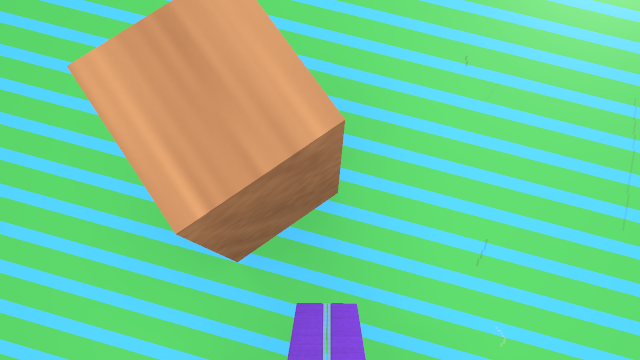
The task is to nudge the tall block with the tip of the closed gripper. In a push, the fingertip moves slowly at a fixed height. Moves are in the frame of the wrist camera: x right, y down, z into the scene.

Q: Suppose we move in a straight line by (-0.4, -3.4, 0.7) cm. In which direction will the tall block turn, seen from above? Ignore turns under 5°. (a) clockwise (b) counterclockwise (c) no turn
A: b

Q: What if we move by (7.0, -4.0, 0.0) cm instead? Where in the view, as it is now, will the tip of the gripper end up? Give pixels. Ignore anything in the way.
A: (615, 155)

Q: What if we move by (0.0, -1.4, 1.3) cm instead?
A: (326, 254)

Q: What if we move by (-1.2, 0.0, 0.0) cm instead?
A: (277, 319)

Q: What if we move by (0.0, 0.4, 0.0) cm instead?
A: (327, 338)
